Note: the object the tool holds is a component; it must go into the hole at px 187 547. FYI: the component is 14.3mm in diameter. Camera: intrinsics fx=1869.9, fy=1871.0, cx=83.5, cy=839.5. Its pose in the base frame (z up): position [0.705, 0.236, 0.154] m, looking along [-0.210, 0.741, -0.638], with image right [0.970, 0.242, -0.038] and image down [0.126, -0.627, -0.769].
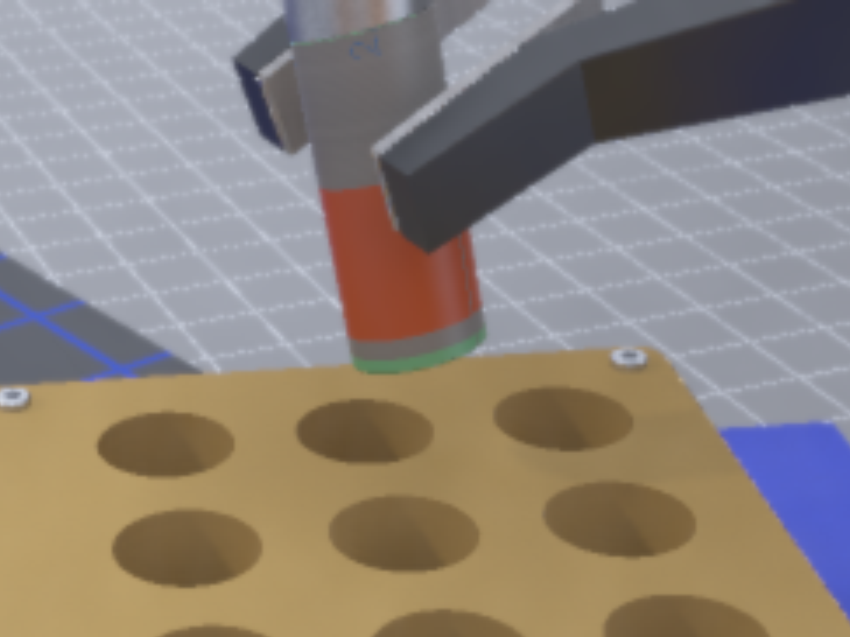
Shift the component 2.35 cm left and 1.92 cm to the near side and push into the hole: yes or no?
No. Tilt the component's top 13.8 degrees right and 9.3 degrees to the near side, pivoting on its tip. Then make that move, and slide it straight in.

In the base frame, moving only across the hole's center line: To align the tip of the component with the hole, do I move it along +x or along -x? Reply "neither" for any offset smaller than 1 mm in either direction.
-x

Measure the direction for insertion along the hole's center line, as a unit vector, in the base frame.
[0.00, 0.00, -1.00]

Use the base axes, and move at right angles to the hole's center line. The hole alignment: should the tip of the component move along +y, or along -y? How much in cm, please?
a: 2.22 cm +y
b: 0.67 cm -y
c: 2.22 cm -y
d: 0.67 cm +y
c

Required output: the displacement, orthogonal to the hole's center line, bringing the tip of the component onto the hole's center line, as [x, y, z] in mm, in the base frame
[-20.7, -22.2, 0.0]
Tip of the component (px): (419, 352)
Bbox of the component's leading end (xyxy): [353, 328, 487, 377]
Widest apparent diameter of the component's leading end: 138 px
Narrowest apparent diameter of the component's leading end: 38 px
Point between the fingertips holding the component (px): (327, 153)
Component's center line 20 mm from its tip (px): (385, 161)
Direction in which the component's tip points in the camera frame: [0.26, 0.85, 0.47]
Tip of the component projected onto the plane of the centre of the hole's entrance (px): (410, 462)
